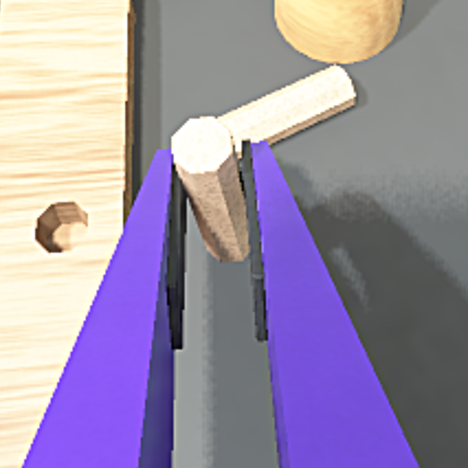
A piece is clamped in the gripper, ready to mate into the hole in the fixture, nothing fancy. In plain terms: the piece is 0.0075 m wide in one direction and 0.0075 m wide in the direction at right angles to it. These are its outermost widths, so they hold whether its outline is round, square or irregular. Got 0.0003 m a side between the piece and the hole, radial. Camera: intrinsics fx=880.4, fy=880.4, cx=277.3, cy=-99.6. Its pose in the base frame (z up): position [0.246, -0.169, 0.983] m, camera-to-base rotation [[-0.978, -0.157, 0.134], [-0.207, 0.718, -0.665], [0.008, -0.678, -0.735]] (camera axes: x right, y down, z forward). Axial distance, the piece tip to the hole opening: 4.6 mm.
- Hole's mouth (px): (61, 226)
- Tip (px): (231, 237)
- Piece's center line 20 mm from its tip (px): (213, 180)
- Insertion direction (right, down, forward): [-0.01, 0.68, 0.73]
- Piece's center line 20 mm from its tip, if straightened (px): (226, 179)
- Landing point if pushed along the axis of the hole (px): (232, 249)
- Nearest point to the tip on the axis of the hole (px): (56, 214)

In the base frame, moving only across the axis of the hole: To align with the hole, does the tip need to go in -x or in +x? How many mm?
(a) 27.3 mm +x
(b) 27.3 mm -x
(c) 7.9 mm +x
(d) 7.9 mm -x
a

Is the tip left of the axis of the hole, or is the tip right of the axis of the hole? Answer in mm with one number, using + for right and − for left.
24.4

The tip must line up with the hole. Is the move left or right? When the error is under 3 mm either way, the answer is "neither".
Left

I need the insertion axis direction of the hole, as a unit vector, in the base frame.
[0.00, 0.00, -1.00]

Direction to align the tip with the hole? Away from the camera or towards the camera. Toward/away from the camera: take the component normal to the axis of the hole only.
Away

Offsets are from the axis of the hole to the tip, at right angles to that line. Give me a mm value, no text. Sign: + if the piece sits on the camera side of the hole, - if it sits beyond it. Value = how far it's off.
12.4

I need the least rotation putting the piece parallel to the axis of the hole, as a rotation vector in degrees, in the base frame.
[1, -5, 0]

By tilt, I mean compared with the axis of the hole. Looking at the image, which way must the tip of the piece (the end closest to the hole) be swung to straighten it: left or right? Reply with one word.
left

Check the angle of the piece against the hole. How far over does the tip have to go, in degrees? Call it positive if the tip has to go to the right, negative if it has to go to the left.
-5.0°

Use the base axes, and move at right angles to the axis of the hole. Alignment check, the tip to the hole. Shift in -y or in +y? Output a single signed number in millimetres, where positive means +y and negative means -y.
2.2
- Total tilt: 5.2°
